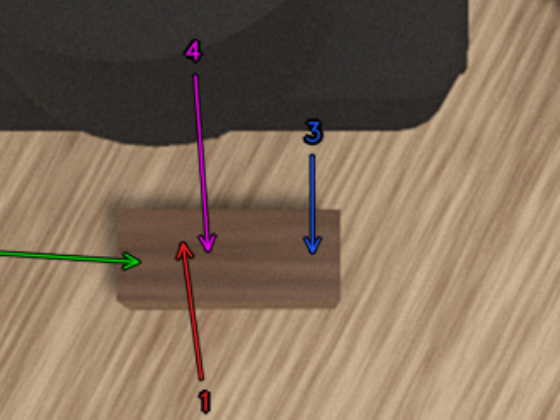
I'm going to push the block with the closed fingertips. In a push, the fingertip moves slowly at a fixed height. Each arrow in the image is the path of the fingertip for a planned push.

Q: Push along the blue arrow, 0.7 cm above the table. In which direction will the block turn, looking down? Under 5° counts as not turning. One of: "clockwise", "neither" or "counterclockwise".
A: clockwise

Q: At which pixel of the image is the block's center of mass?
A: (230, 261)

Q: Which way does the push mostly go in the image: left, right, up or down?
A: down

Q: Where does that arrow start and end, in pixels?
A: From (312, 155) to (312, 251)
